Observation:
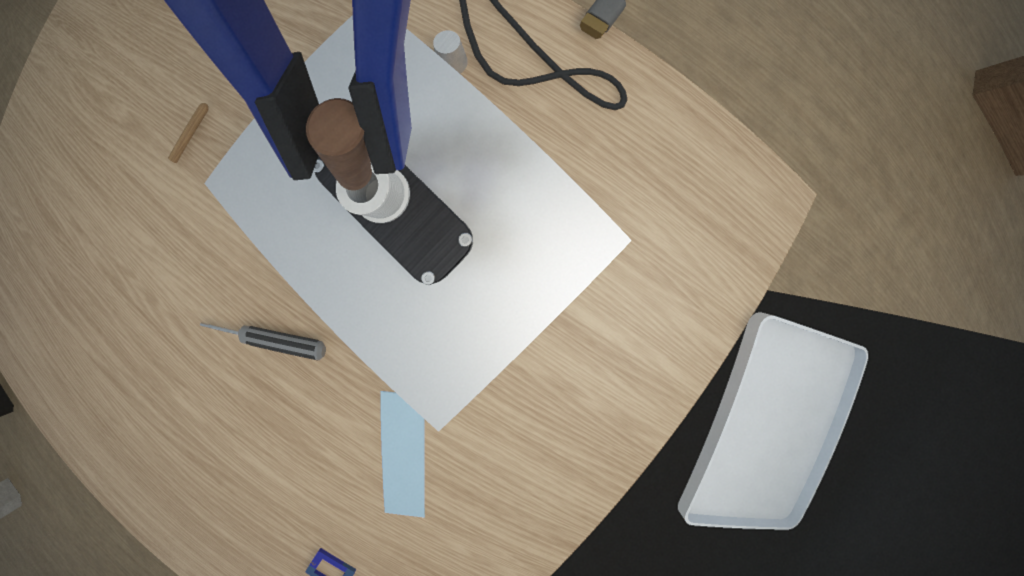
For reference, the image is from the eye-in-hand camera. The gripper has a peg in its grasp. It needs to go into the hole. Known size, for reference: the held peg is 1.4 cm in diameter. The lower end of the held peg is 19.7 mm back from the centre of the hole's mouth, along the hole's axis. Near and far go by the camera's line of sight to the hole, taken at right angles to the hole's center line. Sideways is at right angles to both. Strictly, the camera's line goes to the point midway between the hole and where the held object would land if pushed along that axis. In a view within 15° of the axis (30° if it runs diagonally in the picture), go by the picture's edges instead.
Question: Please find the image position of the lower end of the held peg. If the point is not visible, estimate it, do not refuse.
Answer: [353, 172]
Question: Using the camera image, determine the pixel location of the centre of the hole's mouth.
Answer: [361, 185]
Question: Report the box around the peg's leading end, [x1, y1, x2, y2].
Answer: [337, 156, 370, 188]
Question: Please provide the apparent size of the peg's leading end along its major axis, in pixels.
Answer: 33 px
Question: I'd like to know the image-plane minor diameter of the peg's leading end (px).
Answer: 31 px
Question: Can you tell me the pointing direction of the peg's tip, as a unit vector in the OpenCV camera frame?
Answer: [-0.29, -0.10, 0.95]
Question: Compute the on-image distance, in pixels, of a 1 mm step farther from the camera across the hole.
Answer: 2.2
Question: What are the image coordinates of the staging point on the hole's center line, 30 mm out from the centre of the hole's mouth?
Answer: [336, 175]
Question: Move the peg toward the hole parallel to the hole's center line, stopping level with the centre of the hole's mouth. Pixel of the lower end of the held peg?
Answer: [368, 179]
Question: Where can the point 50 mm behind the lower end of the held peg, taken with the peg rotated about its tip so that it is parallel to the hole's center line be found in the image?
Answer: [296, 144]
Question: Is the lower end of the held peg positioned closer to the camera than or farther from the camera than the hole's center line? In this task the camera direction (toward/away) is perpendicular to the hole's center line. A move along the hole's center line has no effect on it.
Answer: Closer
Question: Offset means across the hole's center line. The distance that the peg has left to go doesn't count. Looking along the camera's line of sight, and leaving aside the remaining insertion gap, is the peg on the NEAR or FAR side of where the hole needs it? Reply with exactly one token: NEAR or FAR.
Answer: NEAR
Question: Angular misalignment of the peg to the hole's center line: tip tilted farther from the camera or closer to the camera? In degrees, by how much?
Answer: Farther, 14°
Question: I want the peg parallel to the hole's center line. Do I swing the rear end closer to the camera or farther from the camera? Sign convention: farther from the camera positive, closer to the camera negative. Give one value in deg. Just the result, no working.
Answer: 14
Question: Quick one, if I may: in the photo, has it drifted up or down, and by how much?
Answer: Up, 3.5 mm
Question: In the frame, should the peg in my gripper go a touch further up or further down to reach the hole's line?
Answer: down
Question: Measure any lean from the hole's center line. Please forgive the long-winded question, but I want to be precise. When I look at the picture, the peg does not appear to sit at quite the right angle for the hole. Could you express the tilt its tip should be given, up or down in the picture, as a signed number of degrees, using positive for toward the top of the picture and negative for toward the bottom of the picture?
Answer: +6°
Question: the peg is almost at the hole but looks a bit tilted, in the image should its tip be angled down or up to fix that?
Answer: its tip should be angled up.
